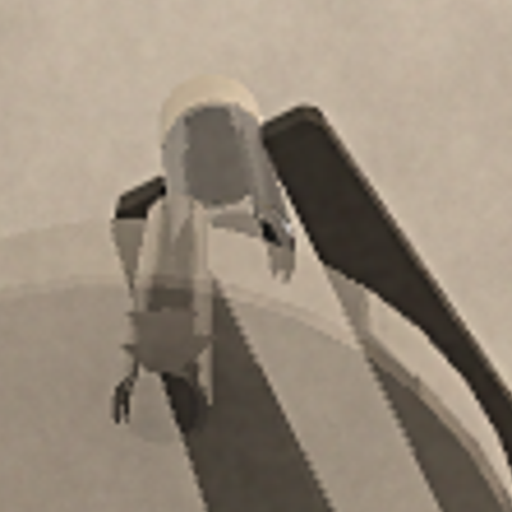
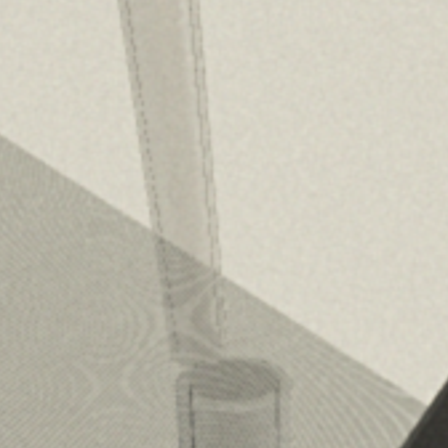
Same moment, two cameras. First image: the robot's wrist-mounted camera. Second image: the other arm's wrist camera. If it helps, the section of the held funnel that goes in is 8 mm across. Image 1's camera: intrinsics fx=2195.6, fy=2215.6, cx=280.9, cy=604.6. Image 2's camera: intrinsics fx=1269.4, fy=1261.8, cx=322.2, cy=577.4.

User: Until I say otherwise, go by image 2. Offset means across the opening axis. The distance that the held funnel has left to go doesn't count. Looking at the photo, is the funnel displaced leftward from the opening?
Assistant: Yes
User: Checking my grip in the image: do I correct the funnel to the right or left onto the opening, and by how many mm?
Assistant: Right, 4 mm
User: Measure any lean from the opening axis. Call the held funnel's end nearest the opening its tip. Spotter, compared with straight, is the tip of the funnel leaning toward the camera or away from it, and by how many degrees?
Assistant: Toward the camera, 2°
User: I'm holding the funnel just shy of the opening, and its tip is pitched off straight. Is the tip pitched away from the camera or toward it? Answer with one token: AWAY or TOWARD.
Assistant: TOWARD
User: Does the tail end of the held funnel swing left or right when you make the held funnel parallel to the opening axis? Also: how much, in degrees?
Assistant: Right, 4 degrees
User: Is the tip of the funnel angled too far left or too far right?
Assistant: Too far right
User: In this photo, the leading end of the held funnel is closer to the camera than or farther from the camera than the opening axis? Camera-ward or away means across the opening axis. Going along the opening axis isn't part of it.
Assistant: Farther
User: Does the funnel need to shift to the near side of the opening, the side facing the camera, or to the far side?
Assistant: near
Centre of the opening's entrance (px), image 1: (235, 256)
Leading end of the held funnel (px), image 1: (178, 224)
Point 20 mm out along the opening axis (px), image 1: (249, 329)
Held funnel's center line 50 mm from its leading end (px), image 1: (159, 423)
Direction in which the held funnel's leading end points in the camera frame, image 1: [-0.01, -0.47, 0.88]
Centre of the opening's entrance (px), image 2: (233, 380)
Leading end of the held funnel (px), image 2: (199, 353)
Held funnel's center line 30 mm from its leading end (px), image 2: (166, 72)
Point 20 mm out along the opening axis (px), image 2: (228, 199)
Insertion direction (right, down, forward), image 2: [-0.01, 0.81, 0.59]
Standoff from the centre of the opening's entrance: 0 mm
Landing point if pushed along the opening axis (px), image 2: (200, 357)
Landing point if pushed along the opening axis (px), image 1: (177, 223)
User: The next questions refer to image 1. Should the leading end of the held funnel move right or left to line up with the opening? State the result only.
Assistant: Right
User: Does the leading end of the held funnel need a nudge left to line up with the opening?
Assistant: No
